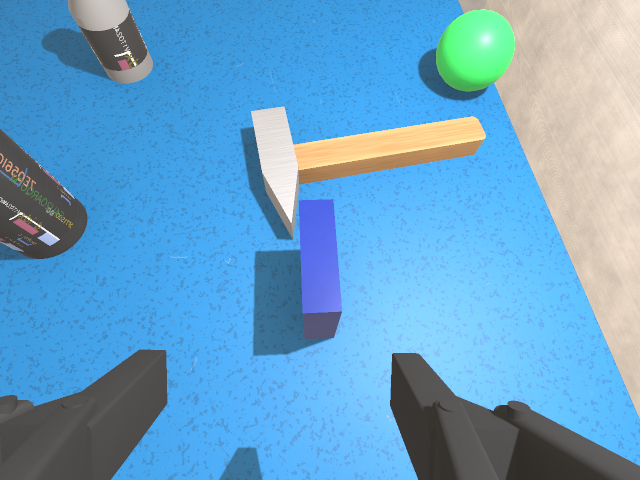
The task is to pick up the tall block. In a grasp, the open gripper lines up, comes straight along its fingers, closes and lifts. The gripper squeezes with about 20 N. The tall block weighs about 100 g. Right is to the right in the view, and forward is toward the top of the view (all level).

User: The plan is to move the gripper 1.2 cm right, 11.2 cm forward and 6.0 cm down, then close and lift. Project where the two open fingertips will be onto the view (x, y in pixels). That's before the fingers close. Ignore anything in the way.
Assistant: (255, 181) and (377, 184)

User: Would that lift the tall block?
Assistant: No.

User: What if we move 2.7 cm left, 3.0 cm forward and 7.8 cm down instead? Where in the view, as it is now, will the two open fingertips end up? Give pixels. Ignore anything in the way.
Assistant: (176, 329) and (308, 331)

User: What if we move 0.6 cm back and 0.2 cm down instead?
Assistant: (166, 397) and (391, 399)
